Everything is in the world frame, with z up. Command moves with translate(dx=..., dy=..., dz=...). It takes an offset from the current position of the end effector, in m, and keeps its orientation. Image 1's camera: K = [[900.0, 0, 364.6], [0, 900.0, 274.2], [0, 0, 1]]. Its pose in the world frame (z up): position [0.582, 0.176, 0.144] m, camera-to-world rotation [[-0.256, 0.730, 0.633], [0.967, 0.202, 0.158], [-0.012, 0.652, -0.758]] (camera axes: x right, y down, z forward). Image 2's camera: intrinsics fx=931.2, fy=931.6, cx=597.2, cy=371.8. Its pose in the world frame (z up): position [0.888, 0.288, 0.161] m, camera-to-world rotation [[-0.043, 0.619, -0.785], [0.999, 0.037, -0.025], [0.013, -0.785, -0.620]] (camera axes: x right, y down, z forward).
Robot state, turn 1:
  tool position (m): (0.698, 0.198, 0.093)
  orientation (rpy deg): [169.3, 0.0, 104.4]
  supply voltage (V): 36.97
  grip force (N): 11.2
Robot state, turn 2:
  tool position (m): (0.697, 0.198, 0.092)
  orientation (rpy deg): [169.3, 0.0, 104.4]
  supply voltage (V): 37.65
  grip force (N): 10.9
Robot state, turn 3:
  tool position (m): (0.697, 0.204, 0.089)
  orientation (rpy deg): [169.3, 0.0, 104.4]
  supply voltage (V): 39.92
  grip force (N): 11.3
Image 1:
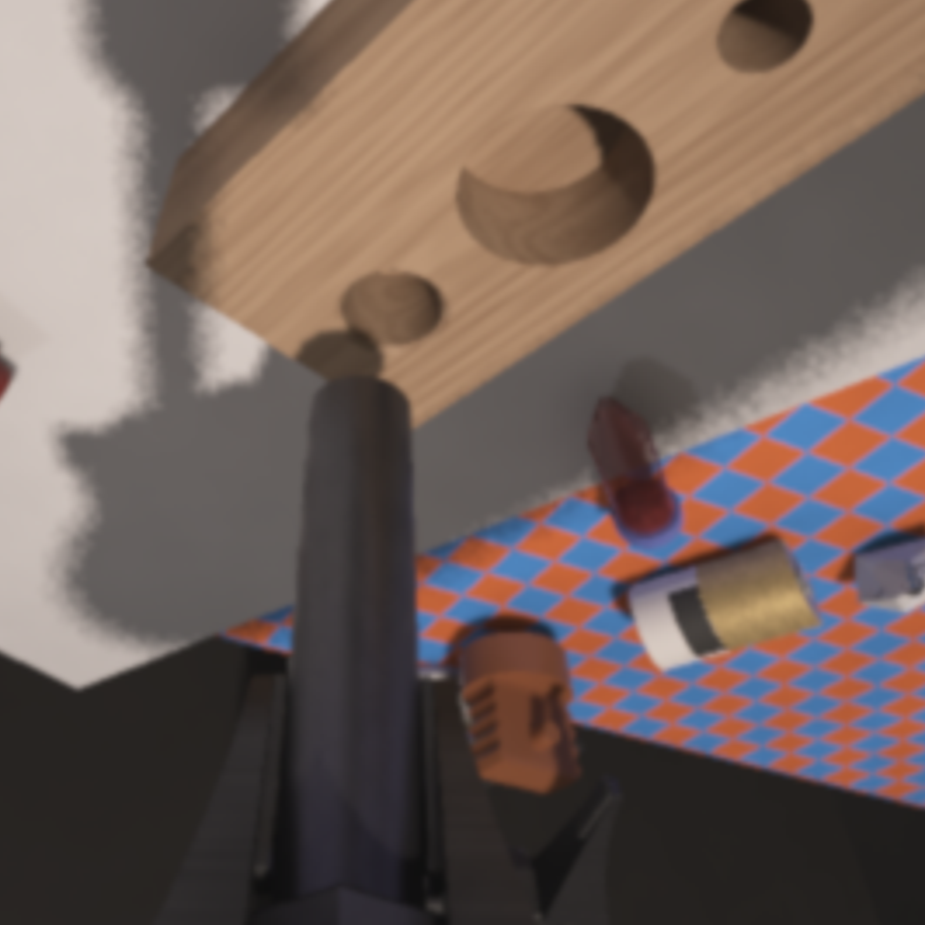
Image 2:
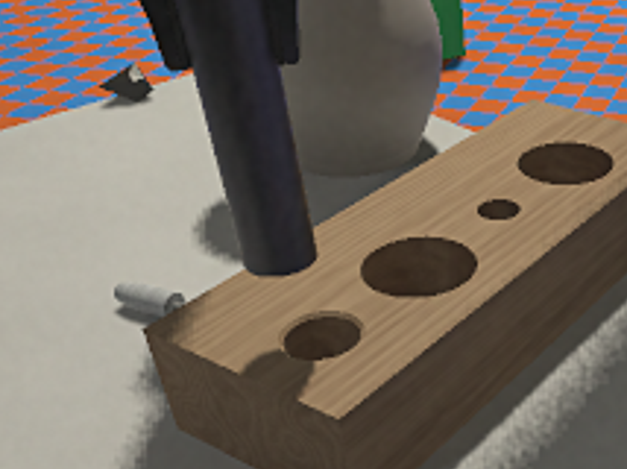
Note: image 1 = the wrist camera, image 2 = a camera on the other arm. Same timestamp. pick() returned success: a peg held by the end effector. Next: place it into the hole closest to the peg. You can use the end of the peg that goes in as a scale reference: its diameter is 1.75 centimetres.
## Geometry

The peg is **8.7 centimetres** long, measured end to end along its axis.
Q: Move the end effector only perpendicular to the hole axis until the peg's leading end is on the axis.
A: translate(dx=-0.002, dy=0.005, dz=0.000)
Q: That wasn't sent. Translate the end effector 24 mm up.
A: translate(dx=0.000, dy=0.000, dz=0.024)
